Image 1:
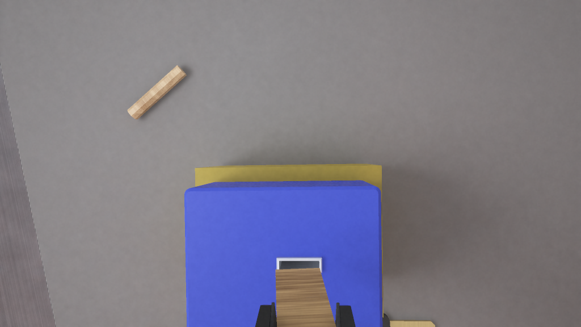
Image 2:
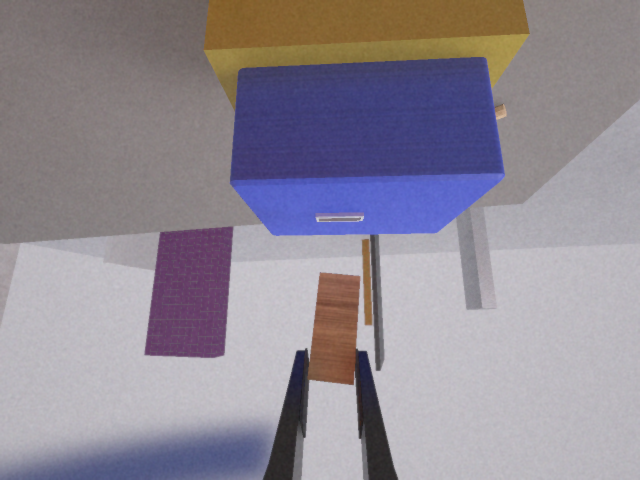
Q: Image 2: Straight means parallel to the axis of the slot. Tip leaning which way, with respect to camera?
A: Away from the camera.
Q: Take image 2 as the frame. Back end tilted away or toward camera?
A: toward
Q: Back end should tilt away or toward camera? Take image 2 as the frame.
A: away
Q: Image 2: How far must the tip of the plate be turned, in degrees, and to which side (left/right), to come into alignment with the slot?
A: 6 degrees, left
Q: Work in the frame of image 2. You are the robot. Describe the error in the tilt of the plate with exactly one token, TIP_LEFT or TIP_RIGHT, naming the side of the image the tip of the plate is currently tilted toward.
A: TIP_RIGHT
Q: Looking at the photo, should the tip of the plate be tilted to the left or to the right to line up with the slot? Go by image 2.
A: To the left.
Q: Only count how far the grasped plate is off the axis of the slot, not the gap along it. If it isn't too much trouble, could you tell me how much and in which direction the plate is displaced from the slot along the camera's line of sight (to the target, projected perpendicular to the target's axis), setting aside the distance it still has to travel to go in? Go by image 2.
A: 3.8 mm away from the camera
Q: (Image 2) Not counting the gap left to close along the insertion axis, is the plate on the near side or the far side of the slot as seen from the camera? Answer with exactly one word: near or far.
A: far
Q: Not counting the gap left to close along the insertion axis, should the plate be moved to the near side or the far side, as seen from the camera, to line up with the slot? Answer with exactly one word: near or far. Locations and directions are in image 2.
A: near
